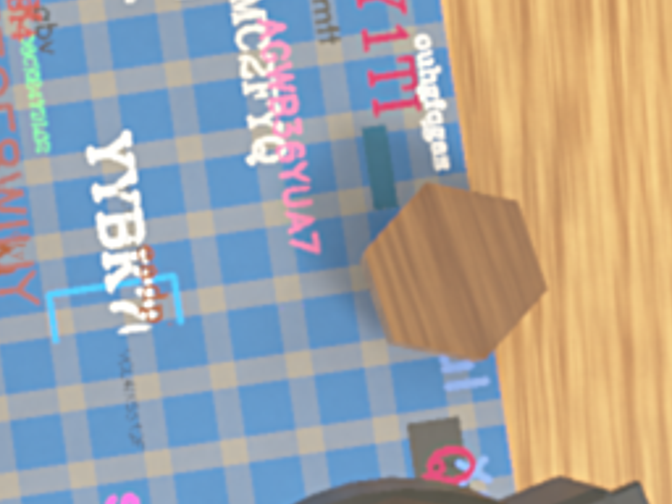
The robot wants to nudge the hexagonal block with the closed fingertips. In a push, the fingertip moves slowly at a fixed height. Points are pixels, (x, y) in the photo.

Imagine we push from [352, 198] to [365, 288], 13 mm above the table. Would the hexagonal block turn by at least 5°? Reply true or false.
true

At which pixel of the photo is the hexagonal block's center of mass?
[450, 275]

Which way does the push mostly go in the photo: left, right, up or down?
down
